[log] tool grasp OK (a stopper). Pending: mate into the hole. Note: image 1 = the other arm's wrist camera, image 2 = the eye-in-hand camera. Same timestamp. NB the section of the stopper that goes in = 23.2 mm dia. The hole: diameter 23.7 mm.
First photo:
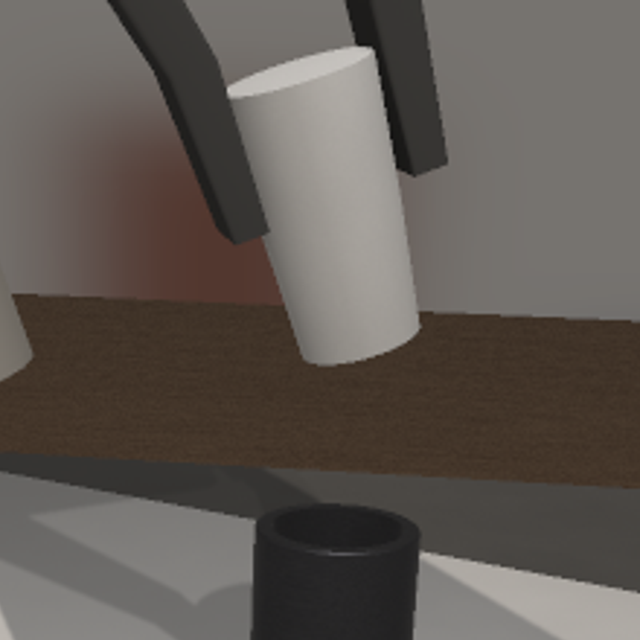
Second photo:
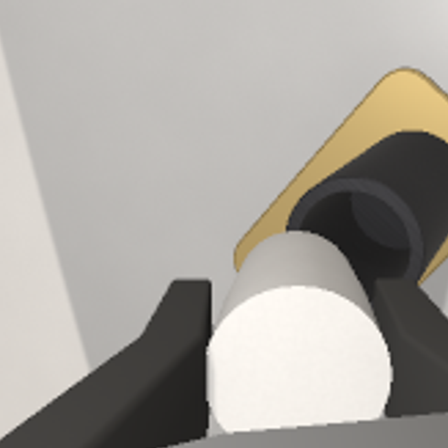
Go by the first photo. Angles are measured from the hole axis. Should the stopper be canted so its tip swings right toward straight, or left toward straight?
Left
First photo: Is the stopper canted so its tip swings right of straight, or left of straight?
Right
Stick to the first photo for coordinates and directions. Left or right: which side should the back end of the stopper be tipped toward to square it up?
Right
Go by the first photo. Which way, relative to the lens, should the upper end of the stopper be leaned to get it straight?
Away from the lens
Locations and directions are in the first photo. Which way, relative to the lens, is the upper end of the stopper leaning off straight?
Toward the lens
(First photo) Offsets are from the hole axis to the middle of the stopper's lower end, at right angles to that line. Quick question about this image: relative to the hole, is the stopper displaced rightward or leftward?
It's displaced rightward.
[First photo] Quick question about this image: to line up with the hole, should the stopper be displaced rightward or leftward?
It should be displaced leftward.
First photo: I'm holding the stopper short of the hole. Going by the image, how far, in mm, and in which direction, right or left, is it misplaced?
2.1 mm, right
